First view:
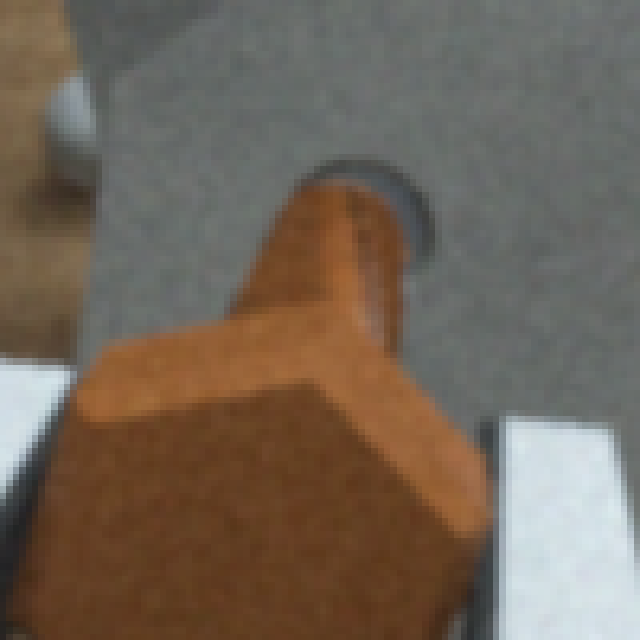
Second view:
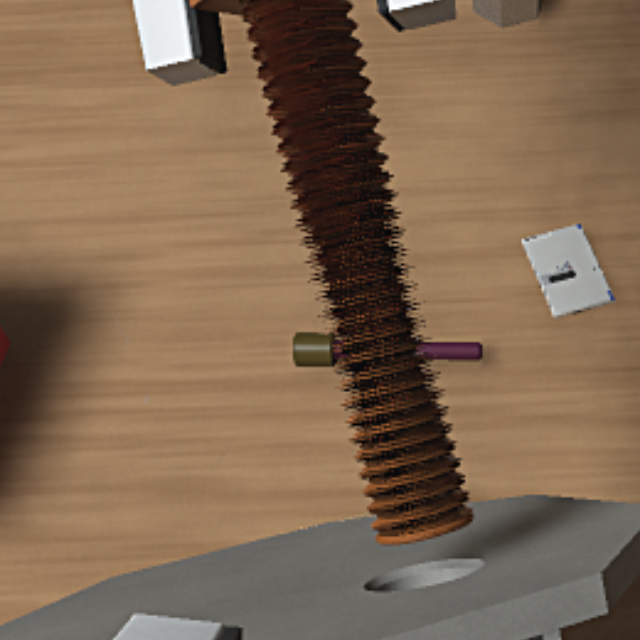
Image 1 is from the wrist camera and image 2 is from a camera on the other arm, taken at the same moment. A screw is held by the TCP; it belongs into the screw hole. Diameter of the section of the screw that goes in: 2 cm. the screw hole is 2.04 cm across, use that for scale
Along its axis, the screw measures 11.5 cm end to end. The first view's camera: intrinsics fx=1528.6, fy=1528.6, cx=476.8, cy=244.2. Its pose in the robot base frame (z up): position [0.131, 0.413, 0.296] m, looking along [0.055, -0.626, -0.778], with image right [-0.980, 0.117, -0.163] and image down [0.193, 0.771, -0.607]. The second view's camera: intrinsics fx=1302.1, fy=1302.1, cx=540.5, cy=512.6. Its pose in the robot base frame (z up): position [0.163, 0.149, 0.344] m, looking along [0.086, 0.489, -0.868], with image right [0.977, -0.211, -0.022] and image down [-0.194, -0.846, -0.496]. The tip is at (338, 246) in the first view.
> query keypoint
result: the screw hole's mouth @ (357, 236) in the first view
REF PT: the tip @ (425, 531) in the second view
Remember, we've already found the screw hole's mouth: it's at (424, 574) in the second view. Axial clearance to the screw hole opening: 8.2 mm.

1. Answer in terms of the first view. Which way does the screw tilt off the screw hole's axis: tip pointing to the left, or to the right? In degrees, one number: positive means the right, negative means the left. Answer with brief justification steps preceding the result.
Tip at (338, 246)
50 mm back along its center line: (312, 338)
If it were straight, that would be at (294, 345)
The difference has a component of 18.5 px to the right
At about 8.87 px/mm, that's 18.5 / 8.87 = 2.1 mm
Its tail end leans asin(2.1 / 50) = 2° that way, so its tip points to the left
Answer: -2
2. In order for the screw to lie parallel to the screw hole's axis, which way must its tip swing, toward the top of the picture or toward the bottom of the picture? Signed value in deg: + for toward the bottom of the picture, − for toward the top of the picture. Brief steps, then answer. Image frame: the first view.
Tip at (338, 246)
50 mm back along its center line: (312, 338)
If it were straight, that would be at (294, 345)
The difference has a component of 7.2 px toward the top of the picture
At about 8.54 px/mm, that's 7.2 / 8.54 = 0.8 mm
Its tail end leans asin(0.8 / 50) = 1° that way, so its tip points toward the bottom of the picture
Answer: -1
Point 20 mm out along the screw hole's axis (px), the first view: (344, 267)
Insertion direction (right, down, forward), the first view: [0.01, -0.22, 0.97]
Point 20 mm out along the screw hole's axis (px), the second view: (403, 472)
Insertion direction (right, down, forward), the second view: [0.18, 0.97, 0.16]
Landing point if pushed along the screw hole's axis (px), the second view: (434, 573)
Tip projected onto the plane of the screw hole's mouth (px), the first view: (343, 234)
